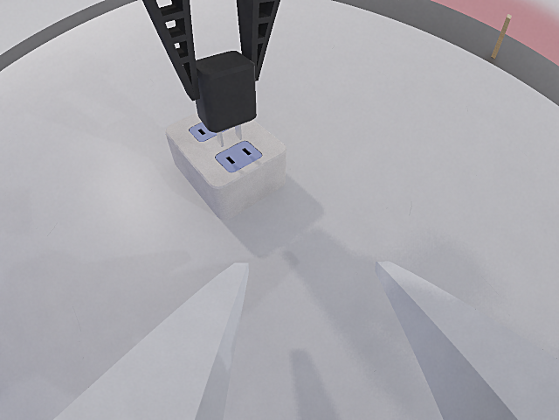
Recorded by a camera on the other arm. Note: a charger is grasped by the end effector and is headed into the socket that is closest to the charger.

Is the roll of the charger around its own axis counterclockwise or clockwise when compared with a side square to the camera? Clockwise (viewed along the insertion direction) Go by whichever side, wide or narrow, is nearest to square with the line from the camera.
Counterclockwise

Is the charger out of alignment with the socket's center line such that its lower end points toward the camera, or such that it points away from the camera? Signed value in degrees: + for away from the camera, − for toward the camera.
-1

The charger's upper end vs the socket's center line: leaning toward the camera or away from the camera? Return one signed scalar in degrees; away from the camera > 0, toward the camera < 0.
1

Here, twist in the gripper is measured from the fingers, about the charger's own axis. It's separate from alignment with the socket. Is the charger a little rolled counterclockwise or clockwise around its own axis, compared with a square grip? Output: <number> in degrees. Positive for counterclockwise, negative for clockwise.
0

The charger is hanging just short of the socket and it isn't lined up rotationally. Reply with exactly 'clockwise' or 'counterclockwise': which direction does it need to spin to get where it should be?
counterclockwise

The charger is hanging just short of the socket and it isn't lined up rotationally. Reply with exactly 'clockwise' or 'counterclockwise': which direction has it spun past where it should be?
clockwise

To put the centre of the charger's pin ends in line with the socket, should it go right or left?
Right

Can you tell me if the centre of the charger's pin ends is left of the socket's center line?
Yes

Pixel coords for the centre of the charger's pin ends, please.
(229, 140)

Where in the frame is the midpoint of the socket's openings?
(238, 155)

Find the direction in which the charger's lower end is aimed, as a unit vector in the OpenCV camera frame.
[-0.02, 0.60, 0.80]

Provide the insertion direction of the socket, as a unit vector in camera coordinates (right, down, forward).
[-0.03, 0.59, 0.81]

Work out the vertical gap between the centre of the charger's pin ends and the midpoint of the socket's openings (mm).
10.6

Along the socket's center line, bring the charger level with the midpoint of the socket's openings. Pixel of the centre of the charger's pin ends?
(231, 152)

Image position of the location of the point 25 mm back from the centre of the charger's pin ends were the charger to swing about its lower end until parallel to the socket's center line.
(226, 108)

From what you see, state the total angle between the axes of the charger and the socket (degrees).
1
